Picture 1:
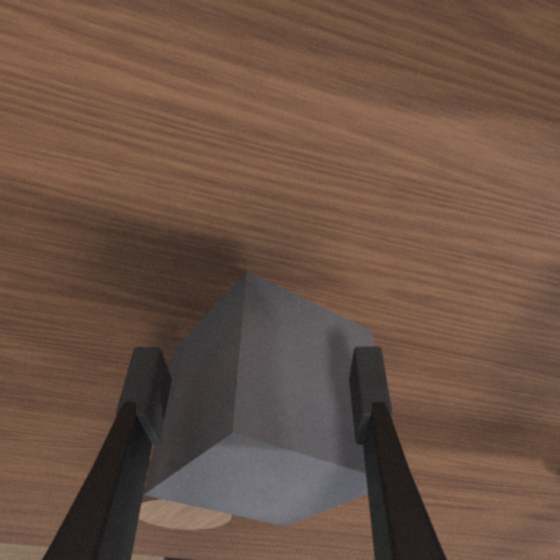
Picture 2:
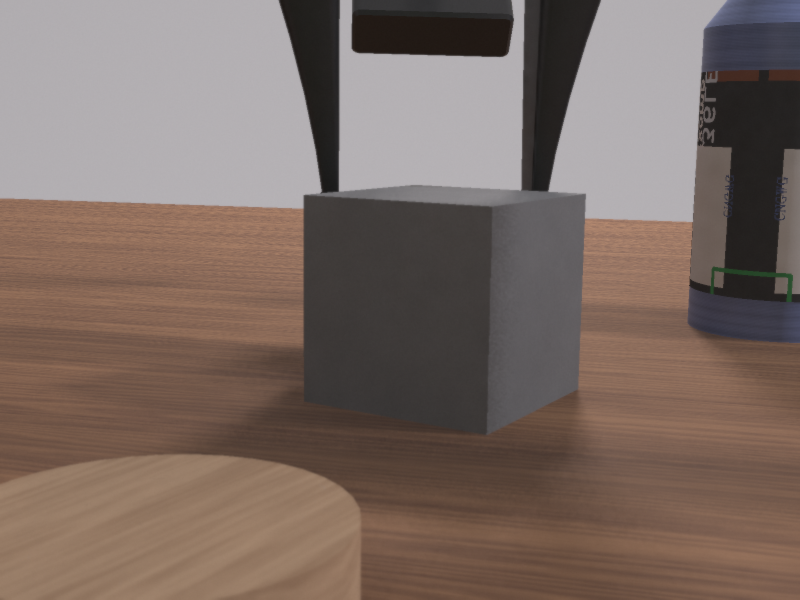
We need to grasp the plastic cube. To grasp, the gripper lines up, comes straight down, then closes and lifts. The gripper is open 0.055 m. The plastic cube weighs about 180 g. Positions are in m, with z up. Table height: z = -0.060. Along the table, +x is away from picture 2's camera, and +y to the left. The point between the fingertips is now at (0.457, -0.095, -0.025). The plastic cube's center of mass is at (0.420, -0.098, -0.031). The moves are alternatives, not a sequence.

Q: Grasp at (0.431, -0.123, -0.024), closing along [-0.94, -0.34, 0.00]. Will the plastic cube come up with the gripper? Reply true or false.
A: false

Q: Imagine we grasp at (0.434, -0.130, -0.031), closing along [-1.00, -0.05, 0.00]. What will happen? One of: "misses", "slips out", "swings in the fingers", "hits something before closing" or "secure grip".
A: hits something before closing

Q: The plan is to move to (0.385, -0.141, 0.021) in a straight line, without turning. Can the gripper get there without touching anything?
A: No.

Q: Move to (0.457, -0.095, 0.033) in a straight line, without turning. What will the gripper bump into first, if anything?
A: Nothing
